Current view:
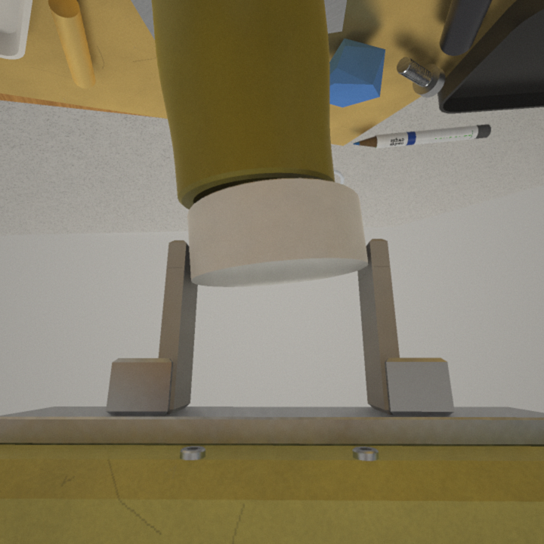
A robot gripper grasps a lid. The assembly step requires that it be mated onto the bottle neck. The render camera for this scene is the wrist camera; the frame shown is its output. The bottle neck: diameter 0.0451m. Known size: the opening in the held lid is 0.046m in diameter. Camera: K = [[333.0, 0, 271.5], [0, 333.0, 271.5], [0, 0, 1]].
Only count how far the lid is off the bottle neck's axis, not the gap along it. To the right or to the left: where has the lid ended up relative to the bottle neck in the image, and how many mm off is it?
To the right, 4.3 mm

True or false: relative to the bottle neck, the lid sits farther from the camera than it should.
True

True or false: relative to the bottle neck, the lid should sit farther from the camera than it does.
False

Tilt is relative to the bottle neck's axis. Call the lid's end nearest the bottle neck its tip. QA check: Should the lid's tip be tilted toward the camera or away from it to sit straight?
The tip should be tilted 5° toward the camera.
